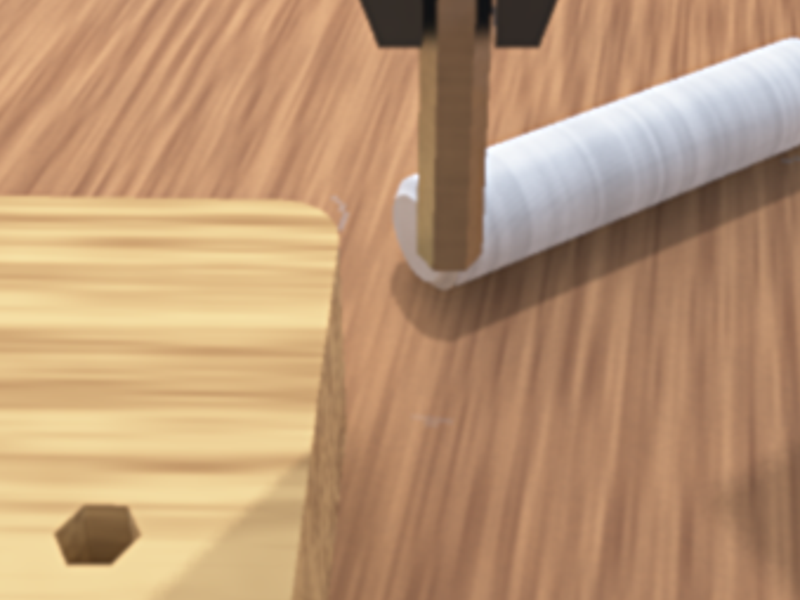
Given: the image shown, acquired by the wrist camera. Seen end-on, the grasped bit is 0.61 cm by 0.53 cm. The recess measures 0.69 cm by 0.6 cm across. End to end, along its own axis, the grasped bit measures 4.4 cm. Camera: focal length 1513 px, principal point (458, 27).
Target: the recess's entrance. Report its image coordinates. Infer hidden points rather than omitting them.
(97, 534)
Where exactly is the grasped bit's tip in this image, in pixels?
(449, 256)
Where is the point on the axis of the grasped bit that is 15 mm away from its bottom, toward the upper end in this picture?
(453, 117)
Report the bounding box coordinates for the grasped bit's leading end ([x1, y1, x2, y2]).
[417, 238, 480, 274]
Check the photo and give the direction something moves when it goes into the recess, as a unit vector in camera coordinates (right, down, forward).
[-0.01, 0.86, 0.51]
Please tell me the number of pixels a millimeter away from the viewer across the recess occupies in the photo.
10.2
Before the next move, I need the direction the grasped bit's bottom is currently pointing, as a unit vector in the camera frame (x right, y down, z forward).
[-0.03, 0.88, 0.47]
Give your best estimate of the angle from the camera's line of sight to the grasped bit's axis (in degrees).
53
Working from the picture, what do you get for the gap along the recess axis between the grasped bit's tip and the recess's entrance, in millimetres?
5
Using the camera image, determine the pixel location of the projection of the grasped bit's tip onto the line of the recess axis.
(90, 490)
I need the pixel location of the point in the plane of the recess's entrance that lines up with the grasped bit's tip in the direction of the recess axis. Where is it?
(449, 296)
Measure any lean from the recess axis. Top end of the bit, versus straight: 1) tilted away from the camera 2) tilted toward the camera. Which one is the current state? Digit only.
1
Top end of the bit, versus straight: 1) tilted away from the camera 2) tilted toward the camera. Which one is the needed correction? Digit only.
2
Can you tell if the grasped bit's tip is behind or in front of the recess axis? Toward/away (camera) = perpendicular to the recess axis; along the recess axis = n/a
behind
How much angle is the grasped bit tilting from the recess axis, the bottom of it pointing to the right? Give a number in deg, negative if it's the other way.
-1
